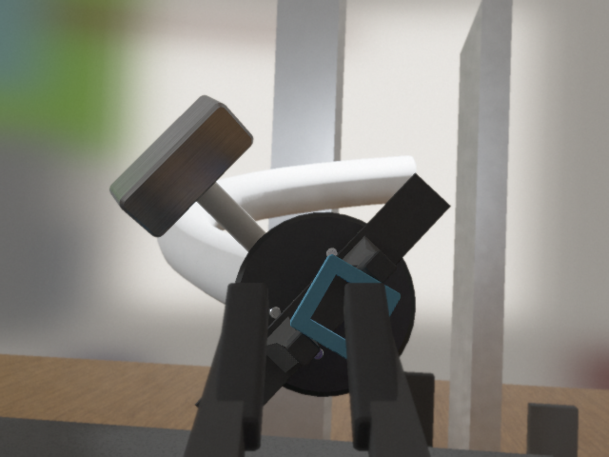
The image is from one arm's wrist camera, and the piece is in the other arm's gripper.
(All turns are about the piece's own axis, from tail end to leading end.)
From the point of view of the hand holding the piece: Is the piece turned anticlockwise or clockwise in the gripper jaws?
Clockwise
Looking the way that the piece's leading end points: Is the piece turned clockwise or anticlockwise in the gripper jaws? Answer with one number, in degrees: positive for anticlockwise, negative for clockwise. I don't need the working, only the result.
-13
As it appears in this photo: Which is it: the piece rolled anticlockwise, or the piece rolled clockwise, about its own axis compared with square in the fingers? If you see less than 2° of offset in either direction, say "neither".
Anticlockwise
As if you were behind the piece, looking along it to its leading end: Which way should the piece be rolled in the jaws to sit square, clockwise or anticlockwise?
Anticlockwise
